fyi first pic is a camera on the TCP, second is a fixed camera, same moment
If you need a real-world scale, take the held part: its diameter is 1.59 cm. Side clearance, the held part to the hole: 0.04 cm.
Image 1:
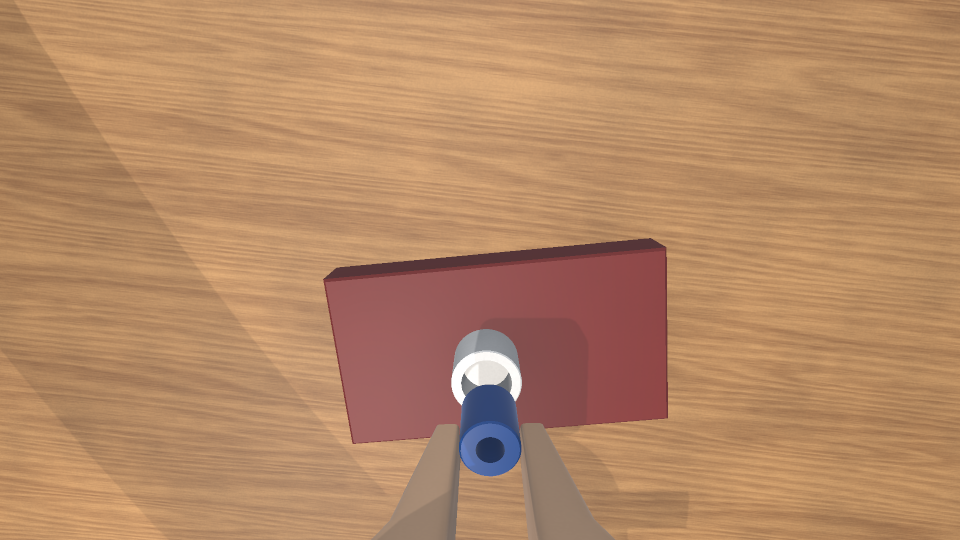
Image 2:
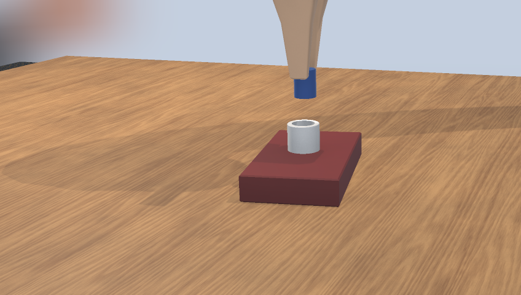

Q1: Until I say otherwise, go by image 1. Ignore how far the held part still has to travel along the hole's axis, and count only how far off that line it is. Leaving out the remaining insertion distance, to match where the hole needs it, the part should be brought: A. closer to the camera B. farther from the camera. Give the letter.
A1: B
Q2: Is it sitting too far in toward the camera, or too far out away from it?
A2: Too far in toward the camera
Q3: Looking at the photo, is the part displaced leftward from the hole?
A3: No
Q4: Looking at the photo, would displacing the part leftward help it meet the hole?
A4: Yes
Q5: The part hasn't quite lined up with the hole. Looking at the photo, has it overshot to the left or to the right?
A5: It has overshot to the right.
